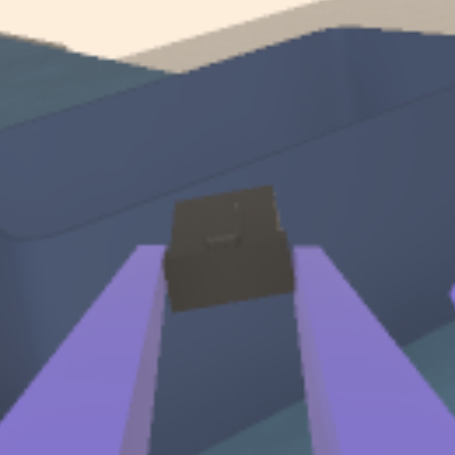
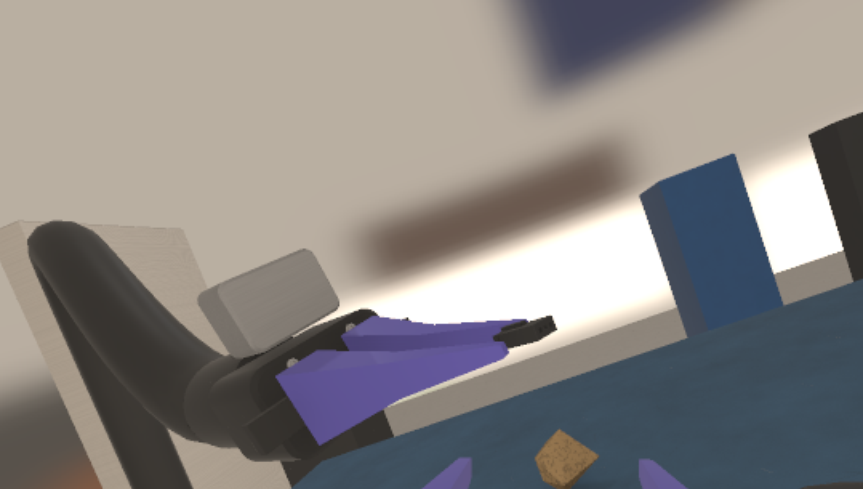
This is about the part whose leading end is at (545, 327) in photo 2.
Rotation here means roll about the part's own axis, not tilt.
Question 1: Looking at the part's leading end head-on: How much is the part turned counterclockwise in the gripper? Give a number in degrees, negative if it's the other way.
-11

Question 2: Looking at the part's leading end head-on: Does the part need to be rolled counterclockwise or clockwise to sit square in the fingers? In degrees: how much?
Counterclockwise, 11 degrees
